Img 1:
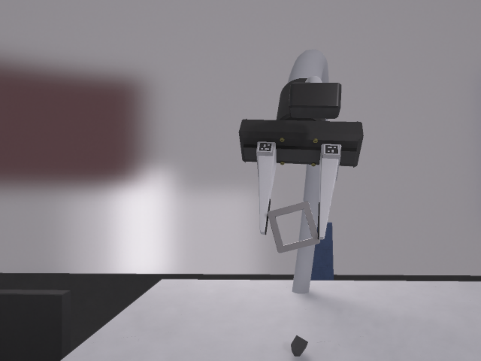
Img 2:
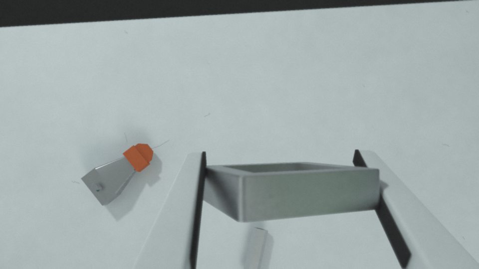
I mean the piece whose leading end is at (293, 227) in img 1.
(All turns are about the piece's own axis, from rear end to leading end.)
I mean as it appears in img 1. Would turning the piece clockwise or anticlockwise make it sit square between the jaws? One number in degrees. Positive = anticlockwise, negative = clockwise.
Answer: -19

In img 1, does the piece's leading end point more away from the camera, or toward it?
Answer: Toward

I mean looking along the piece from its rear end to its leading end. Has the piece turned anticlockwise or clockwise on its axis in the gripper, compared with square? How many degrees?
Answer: Clockwise, 19°

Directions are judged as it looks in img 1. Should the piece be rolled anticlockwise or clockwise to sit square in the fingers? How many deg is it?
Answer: Clockwise, 19°
